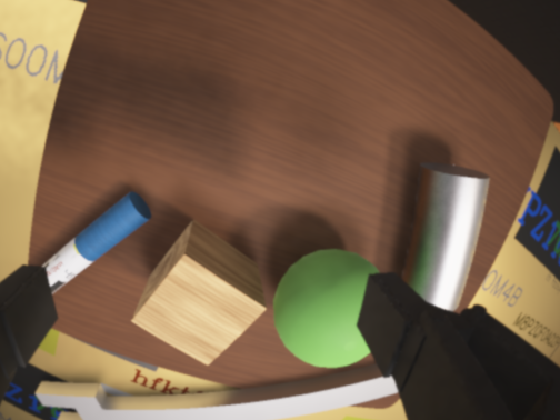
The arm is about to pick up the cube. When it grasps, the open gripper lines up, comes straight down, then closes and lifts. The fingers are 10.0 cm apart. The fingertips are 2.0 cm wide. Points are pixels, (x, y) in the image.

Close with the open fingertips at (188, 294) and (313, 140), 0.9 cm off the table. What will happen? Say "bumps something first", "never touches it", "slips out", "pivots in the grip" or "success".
bumps something first
